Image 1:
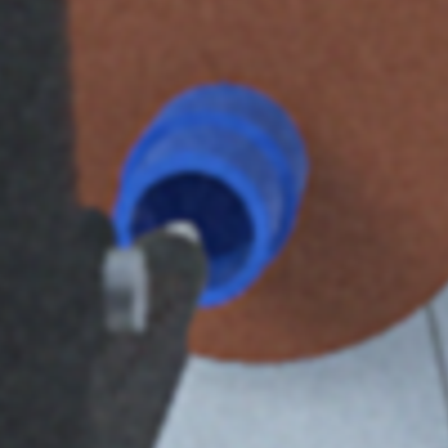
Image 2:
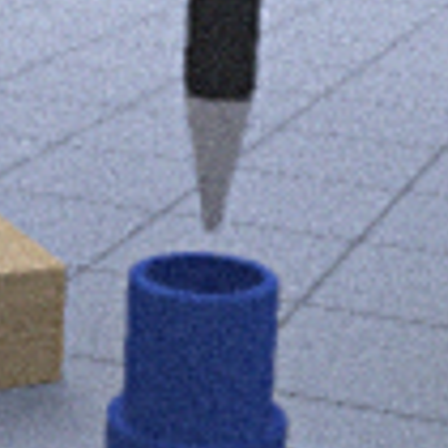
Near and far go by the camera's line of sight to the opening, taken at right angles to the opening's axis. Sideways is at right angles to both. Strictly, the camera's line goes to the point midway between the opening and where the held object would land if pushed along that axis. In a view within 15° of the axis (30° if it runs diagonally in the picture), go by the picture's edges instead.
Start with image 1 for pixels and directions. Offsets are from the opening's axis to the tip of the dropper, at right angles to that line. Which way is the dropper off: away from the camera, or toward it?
toward

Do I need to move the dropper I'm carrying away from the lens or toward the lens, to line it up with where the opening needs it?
I need to move it away from the lens.
